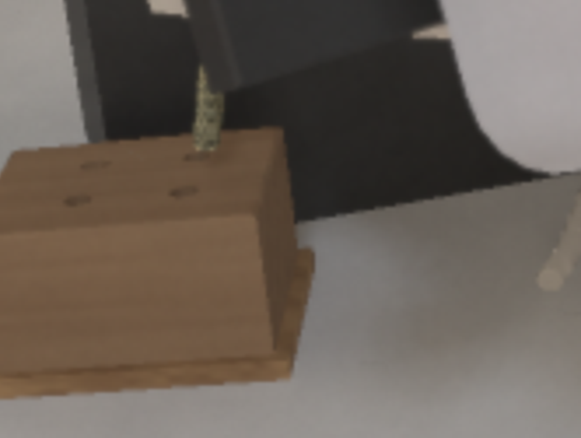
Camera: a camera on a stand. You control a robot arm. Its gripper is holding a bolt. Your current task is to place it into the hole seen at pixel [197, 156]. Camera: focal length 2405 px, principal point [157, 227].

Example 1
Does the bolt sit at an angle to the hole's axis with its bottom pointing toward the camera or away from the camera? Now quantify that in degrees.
Unclear from this view: probably between 9.0° toward and 24.0° away. I'd look again from closer, or from another side.
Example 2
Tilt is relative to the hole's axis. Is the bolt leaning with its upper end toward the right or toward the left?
Its upper end is leaning toward the right.
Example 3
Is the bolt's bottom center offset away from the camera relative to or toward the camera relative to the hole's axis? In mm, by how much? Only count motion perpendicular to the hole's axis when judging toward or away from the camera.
Toward, 9.6 mm
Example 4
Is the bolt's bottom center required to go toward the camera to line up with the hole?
No
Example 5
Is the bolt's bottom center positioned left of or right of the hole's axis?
Right
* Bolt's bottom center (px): [206, 144]
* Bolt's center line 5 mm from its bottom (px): [209, 114]
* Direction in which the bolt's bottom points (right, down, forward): [-0.07, 0.86, 0.51]
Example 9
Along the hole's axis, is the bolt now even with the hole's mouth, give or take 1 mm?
No
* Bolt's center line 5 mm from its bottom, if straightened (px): [201, 112]
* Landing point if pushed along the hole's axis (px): [210, 176]
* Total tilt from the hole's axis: 15.5°
